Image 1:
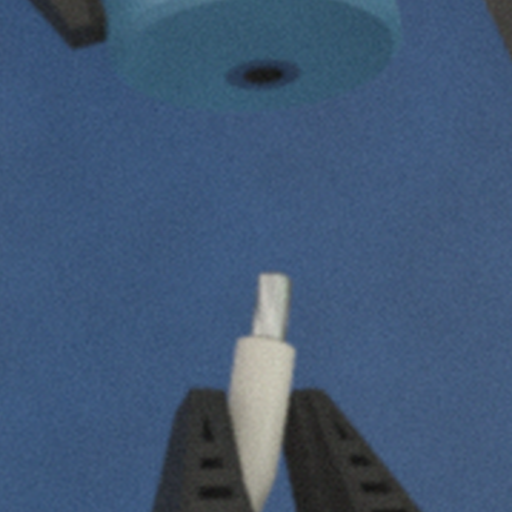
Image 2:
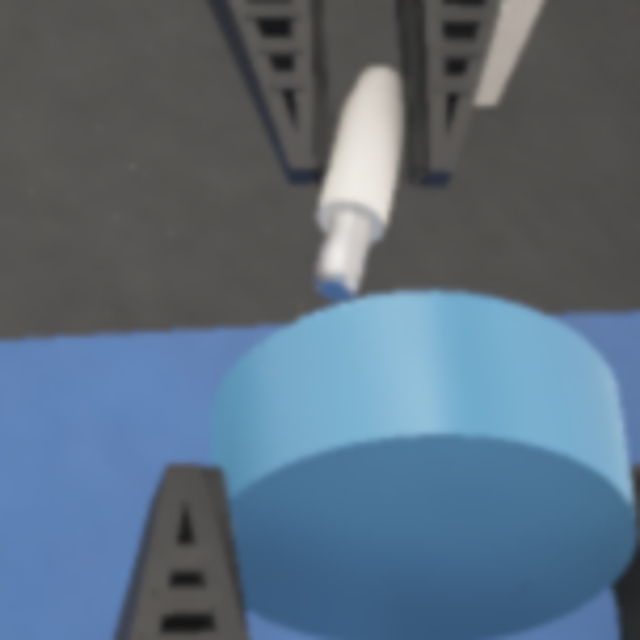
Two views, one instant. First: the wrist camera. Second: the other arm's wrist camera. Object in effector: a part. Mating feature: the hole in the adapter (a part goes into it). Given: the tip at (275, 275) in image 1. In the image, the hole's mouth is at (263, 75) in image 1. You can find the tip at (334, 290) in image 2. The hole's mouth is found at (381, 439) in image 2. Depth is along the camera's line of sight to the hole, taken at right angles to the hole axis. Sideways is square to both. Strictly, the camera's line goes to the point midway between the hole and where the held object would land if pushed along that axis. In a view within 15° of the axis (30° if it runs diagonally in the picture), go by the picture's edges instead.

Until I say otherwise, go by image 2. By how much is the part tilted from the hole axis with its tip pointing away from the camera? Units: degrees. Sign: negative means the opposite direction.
2
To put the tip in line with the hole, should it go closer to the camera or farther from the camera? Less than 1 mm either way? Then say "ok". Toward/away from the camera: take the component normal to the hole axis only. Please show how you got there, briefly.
Image 2: tip at (334, 290), hole at (381, 439)
Image 1: tip at (275, 275), hole at (263, 75)
Let g be the gap along the axis, d the offset away from image 2's camera, and s the offset to the right in image 2
s ≈ -4.6 mm
In image 2 it looks 18.1 mm out along the axis: 0.84 g - 0.54 d - 0.01 s = 18.1
In image 1 it looks 29.2 mm out along the axis: 0.92 g + 0.32 d - 0.22 s = 29.2
Solving: g = 27.4 mm, d = 9.2 mm
Answer: closer
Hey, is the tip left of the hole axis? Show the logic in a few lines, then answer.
Tip at (334, 290), hole at (381, 439)
Gap along the axis ≈ 27.4 mm
Pushed straight in, it lands at (341, 486)
Its miss has a component of 41.9 px left
Scale that way ≈ 9.16 px/mm
Offset = 41.9 / 9.16 = 4.6 mm
Answer: yes
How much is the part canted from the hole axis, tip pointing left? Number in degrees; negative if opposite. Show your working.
Tip at (334, 290)
30 mm back along its center line: (375, 115)
If it were straight, that would be at (322, 118)
The difference has a component of 52.5 px right
At about 7.29 px/mm, that's 52.5 / 7.29 = 7.2 mm
Its tail end leans asin(7.2 / 30) = 14° that way, so its tip points left
Answer: 14
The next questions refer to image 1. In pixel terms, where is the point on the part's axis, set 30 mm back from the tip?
(244, 476)
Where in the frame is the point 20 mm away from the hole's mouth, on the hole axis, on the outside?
(279, 208)
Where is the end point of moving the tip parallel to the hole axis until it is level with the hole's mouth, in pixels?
(257, 101)
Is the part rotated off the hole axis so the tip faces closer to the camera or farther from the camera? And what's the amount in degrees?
farther, 9°
